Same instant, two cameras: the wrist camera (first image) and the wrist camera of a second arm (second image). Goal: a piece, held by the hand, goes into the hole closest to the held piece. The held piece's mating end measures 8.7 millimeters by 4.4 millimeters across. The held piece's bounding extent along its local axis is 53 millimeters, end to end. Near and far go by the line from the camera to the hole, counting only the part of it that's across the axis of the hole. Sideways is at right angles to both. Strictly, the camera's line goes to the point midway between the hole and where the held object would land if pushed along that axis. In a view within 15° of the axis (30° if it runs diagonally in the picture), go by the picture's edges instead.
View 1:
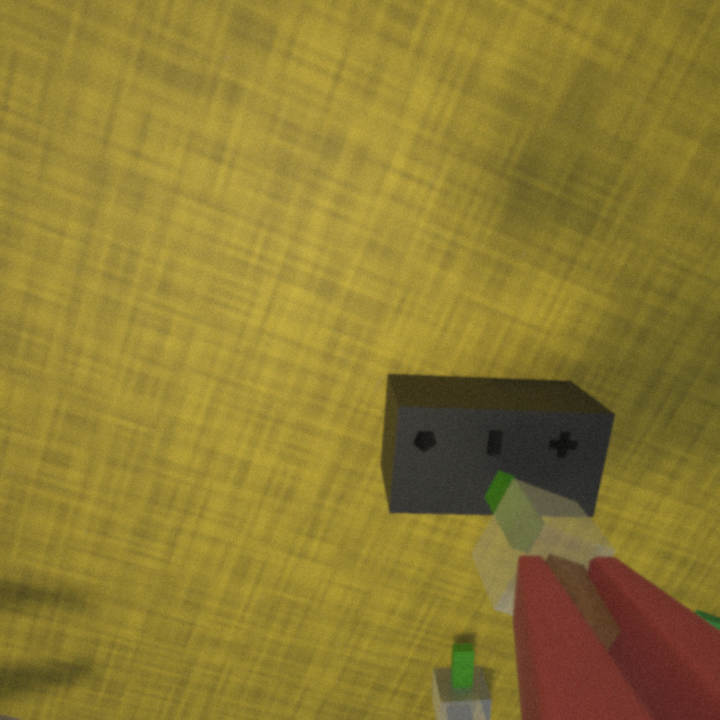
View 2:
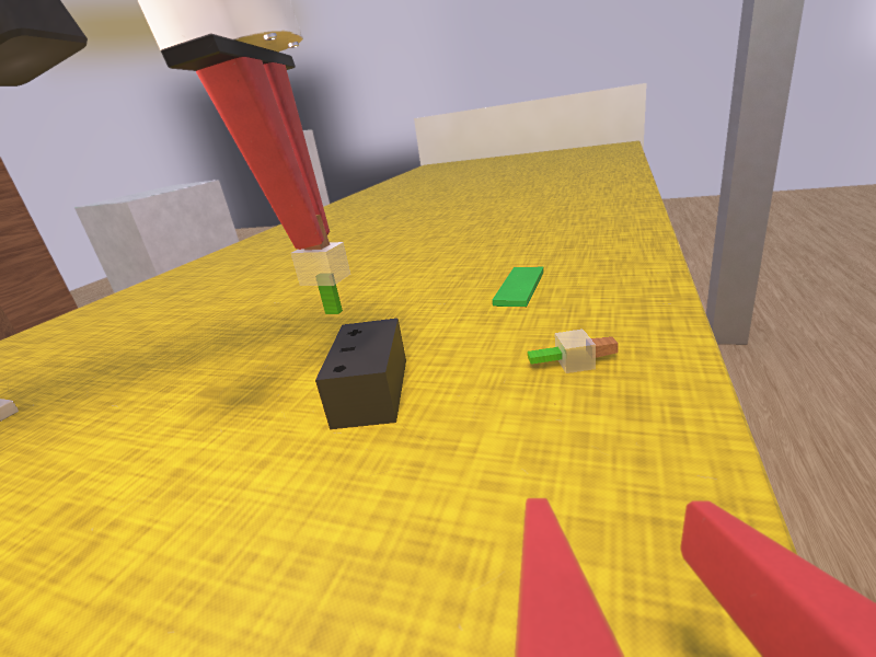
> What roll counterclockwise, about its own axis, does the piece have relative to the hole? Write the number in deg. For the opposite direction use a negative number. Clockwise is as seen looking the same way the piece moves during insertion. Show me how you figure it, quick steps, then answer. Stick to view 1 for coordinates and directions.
Across its leading end, its midline runs from (491, 498) to (505, 473)
Matched to the hole, that would run from (496, 499) to (500, 472)
So it's rolled about 20° clockwise
So: -20
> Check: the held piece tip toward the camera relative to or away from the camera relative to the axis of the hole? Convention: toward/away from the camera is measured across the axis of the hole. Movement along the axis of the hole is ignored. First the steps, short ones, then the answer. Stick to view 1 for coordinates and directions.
View 1: leading end at (498, 485), hole at (494, 442)
View 2: leading end at (334, 312), hole at (347, 349)
Let g be the gap along the axis, d the offset away from view 1's camera, and s the offset to the right in view 1
s ≈ -5.8 mm
In view 1 it looks 10.0 mm out along the axis: 0.51 g + 0.86 d + 0.03 s = 10.0
In view 2 it looks 21.6 mm out along the axis: 0.9 g + 0.14 d + 0.4 s = 21.6
Solving: g = 27.3 mm, d = -4.3 mm
So: Toward
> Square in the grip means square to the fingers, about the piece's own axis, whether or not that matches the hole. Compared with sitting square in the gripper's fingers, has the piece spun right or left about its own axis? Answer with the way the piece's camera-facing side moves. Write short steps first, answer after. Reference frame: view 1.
Across its leading end, its midline runs from (491, 498) to (505, 473)
Square in the fingers, that would run from (496, 499) to (500, 472)
So it's rolled about 21° right
So: Right
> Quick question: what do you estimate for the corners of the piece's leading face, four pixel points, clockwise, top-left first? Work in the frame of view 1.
(498, 470), (512, 475), (498, 500), (484, 495)
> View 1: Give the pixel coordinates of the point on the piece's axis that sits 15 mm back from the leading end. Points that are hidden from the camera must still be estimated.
(517, 517)
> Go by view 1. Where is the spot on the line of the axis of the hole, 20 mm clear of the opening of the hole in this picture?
(515, 473)
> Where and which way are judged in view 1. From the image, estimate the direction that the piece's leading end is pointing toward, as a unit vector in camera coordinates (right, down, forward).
[-0.05, -0.29, 0.96]
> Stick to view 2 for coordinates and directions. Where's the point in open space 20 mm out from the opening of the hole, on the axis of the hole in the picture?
(339, 318)
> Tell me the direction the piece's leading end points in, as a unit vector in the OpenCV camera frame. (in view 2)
[0.14, 0.90, 0.42]
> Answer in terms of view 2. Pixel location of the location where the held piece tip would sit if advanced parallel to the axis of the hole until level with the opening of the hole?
(345, 355)
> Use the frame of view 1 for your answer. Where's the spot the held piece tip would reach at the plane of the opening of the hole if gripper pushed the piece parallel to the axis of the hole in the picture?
(472, 441)
